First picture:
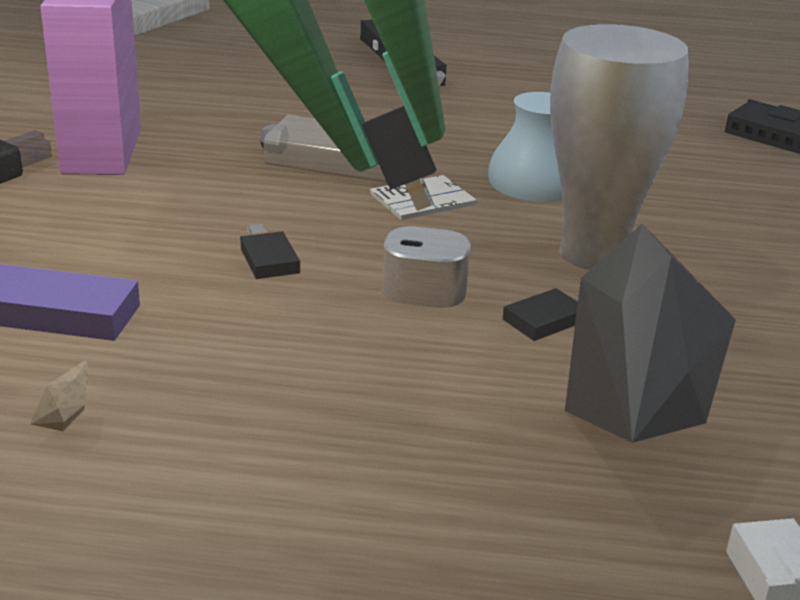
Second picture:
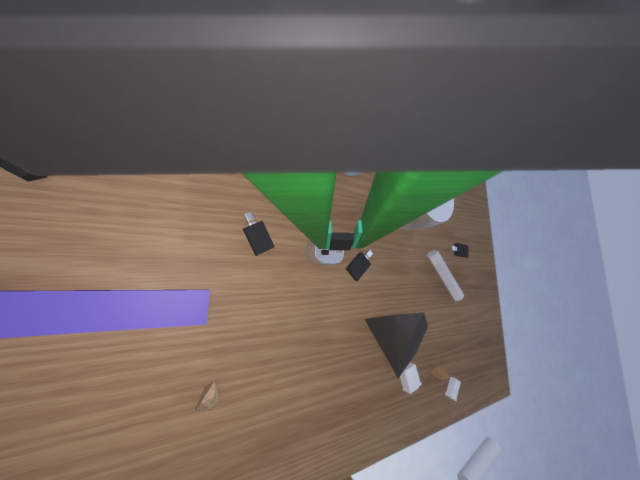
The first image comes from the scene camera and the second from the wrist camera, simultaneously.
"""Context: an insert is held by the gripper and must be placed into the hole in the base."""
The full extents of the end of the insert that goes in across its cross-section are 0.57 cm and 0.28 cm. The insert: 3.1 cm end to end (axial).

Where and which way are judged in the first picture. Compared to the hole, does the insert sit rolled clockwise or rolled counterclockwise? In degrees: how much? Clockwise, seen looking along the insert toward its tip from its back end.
4° clockwise
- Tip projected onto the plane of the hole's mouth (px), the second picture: (329,252)
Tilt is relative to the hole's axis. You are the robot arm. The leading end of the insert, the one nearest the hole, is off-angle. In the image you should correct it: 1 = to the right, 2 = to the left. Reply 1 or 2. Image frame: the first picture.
2
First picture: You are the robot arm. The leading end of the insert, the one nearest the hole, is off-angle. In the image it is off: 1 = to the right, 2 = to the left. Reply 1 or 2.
1
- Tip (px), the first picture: (425,207)
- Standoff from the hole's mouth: 13 mm
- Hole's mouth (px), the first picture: (411,243)
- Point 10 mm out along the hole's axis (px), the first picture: (413,214)
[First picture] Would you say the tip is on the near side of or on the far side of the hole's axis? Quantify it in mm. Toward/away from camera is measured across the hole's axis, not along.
0 mm
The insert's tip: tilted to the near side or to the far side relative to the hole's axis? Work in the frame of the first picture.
Near side
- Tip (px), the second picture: (338,251)
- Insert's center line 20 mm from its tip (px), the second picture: (340,242)
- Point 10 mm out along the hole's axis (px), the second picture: (331,251)
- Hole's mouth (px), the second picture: (325,252)
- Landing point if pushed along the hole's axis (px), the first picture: (423,244)
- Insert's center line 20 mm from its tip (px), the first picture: (399,147)
